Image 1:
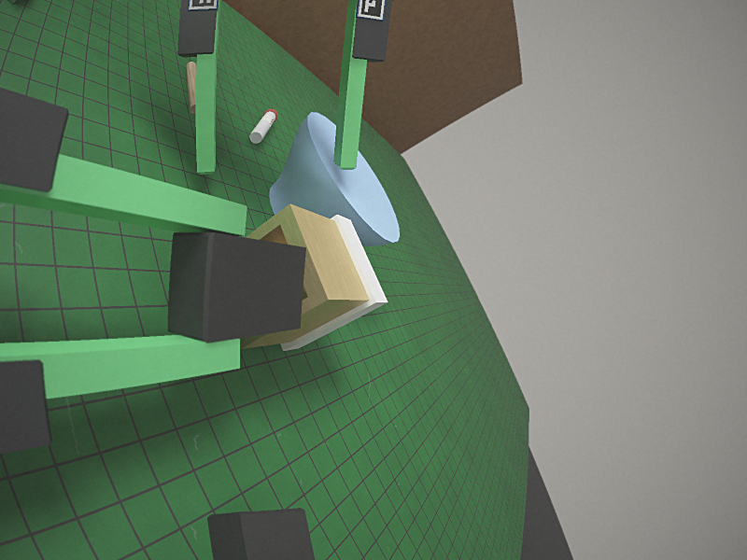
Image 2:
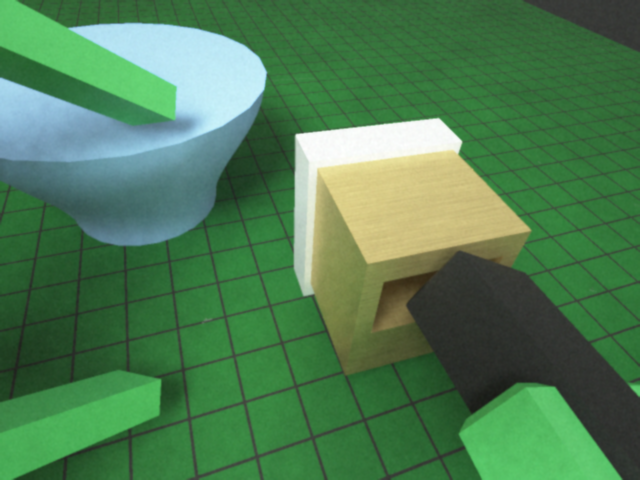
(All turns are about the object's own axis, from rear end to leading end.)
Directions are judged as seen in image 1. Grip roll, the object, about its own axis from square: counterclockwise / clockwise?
Clockwise
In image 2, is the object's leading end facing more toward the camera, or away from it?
Away
